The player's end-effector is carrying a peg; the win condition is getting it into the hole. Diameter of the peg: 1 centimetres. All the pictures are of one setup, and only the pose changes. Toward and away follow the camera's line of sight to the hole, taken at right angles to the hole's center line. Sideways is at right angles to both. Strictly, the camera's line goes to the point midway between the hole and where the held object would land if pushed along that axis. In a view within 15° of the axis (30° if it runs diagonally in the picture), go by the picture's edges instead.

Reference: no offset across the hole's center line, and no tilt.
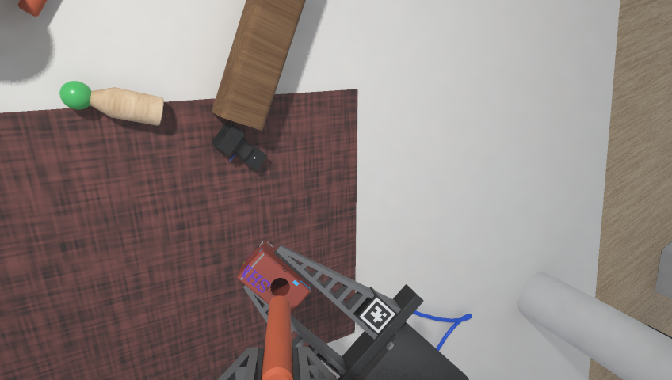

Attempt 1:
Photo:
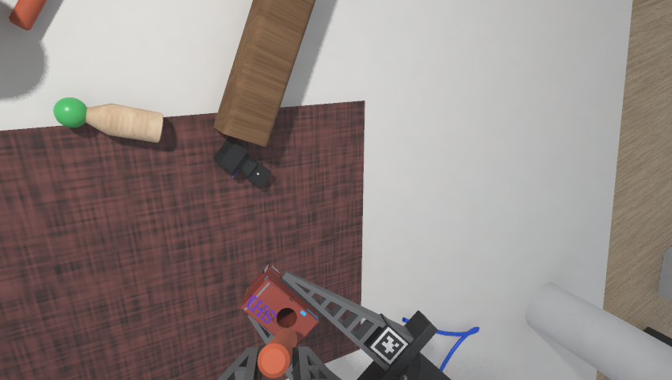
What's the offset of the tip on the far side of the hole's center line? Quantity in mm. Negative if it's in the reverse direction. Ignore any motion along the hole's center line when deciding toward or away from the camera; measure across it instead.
3.8

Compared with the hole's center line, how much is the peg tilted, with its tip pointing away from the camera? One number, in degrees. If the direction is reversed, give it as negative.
19
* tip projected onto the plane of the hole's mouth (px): [286, 325]

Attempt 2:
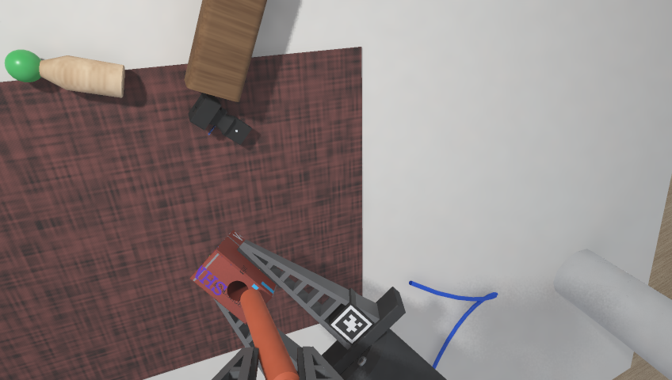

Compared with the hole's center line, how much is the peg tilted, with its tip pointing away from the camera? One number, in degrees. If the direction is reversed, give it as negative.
12
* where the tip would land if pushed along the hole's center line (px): [253, 291]

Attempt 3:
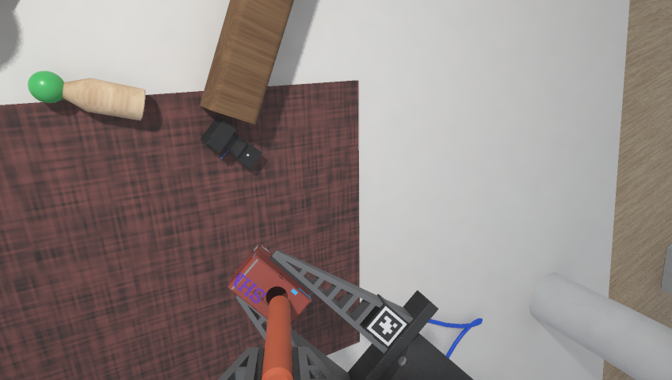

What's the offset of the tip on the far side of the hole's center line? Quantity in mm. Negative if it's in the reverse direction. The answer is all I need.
2.8

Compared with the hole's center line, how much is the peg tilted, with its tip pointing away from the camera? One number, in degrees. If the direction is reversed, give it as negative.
-1
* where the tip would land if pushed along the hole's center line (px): [279, 302]

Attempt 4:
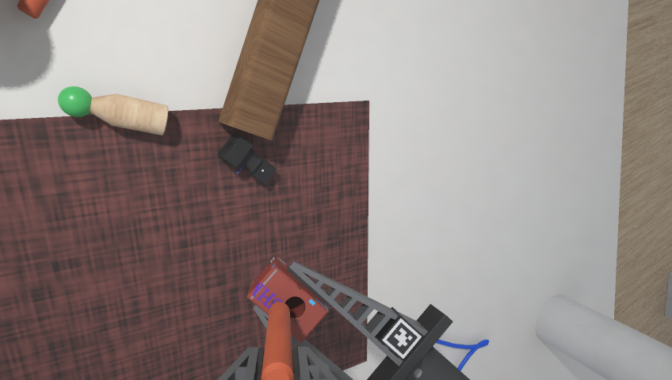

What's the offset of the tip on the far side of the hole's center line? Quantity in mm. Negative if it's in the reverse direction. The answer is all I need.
0.2

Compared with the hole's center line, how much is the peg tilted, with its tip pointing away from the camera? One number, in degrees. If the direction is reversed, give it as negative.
0
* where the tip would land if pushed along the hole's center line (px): [279, 308]

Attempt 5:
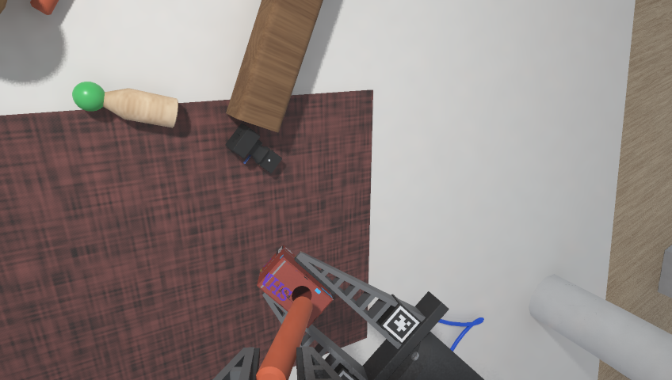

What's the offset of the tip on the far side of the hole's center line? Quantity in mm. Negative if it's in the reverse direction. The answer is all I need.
-1.5

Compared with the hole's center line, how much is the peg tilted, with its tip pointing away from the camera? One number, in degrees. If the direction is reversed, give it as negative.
2
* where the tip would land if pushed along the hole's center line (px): [301, 292]

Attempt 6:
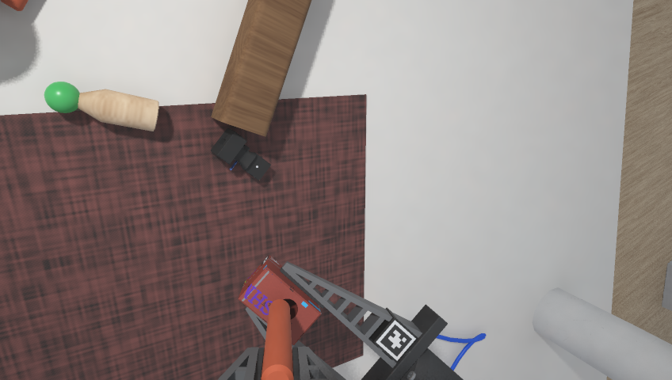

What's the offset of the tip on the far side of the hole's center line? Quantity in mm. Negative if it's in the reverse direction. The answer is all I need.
-1.2

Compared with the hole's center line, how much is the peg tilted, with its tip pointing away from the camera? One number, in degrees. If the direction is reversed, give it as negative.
0
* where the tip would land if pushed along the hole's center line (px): [279, 307]

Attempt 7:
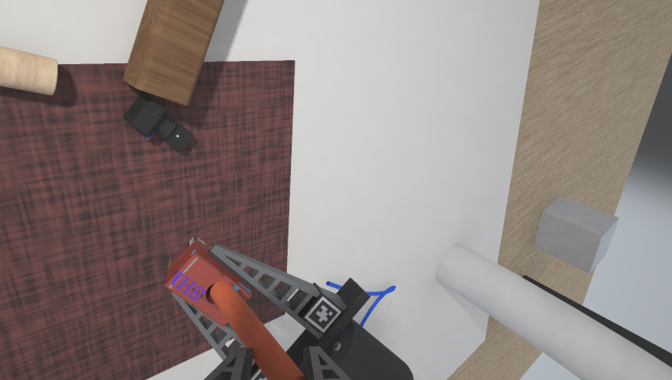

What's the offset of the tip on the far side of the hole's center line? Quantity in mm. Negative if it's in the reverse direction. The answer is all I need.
-6.9

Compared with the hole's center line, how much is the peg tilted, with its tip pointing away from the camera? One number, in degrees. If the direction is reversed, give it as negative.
-9
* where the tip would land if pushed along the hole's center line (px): [218, 279]
